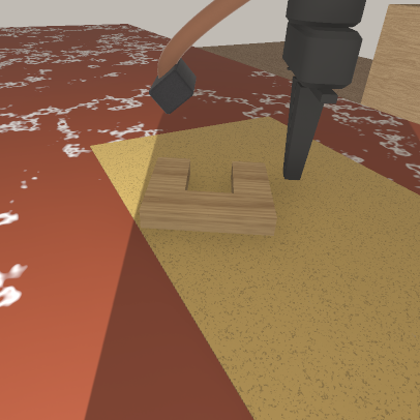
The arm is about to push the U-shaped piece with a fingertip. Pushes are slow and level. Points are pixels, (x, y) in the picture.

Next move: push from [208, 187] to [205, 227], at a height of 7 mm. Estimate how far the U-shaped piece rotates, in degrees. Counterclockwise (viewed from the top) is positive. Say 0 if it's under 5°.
0
